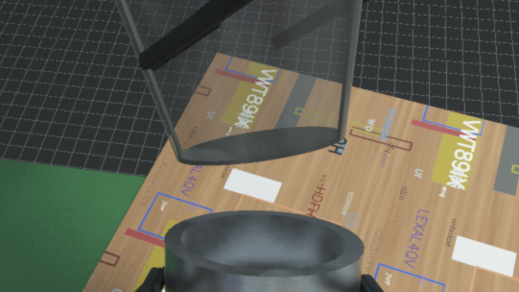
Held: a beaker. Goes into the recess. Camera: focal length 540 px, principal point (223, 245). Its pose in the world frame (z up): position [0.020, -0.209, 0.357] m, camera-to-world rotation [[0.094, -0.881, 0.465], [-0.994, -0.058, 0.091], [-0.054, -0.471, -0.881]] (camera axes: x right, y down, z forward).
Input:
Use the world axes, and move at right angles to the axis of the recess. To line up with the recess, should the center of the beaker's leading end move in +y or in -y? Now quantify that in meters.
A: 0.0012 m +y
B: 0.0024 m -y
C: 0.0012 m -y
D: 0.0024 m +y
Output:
B
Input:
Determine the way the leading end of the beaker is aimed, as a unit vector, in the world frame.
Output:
[-0.66, -0.17, -0.74]
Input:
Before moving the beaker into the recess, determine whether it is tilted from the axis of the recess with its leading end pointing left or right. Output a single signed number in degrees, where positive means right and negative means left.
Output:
10
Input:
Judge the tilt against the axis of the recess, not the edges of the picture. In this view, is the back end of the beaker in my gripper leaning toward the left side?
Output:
Yes
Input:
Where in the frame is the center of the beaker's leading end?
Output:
(259, 145)
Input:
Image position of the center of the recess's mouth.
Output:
(263, 238)
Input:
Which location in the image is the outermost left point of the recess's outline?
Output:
(182, 234)
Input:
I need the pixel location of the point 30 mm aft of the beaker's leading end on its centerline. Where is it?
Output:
(246, 40)
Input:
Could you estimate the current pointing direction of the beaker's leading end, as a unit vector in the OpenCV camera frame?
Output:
[0.15, 0.93, 0.33]
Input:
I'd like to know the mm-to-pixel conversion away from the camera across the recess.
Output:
1.0
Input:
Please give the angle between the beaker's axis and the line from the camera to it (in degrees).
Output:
81 degrees
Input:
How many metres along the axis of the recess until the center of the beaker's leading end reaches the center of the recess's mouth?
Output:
0.0299 m
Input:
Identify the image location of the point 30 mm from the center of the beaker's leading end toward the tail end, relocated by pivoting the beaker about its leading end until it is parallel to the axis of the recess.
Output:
(264, 39)
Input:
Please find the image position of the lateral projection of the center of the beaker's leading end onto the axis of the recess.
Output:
(268, 145)
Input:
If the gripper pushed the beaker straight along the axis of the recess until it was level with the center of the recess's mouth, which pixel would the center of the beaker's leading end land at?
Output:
(255, 239)
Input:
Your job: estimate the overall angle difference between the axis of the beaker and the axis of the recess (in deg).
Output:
10 degrees
